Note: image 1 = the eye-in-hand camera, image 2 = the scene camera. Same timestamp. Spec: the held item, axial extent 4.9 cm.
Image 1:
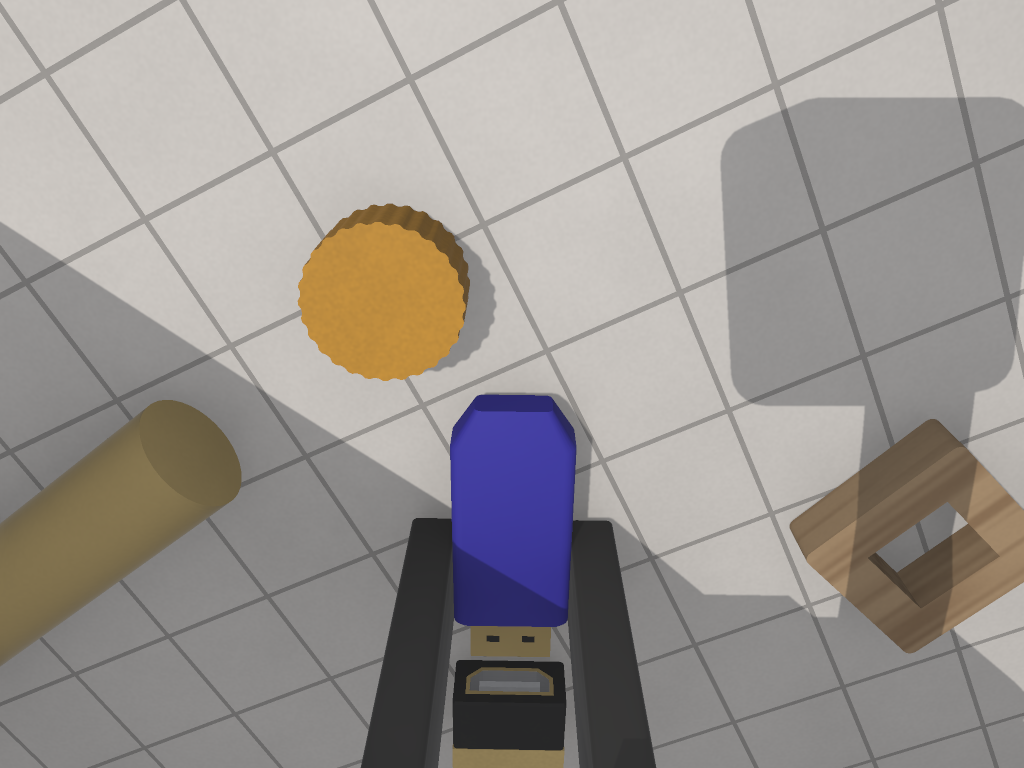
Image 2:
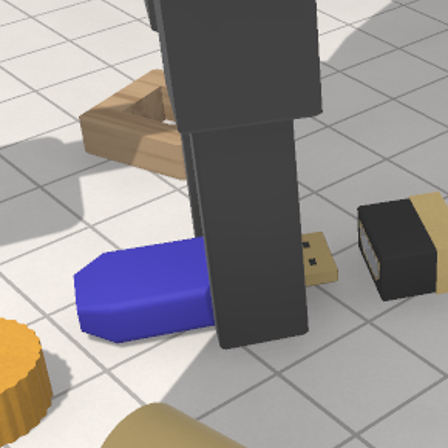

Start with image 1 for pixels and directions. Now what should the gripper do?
It's lined up and straight, so push it straight in.
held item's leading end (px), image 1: (510, 648)
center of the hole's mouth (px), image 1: (509, 681)
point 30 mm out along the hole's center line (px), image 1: (512, 547)
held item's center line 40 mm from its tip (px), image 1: (513, 454)
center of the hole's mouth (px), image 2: (369, 253)
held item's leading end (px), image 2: (330, 258)
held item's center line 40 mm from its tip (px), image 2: (126, 294)
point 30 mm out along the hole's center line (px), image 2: (221, 277)
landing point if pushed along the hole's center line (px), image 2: (369, 252)
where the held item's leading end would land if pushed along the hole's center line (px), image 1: (509, 681)
